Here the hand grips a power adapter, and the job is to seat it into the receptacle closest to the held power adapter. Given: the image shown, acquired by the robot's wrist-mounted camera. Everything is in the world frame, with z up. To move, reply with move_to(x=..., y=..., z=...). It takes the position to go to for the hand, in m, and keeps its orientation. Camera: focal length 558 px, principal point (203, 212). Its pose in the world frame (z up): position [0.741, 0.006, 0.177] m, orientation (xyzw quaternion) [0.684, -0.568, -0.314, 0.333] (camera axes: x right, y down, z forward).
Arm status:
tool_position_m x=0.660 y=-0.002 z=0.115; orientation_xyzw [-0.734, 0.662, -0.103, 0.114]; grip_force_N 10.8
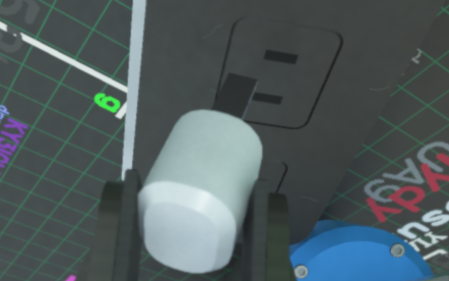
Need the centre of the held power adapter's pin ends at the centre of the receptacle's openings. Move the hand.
move_to(x=0.658, y=-0.010, z=0.103)
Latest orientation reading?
[-0.734, 0.662, -0.103, 0.114]
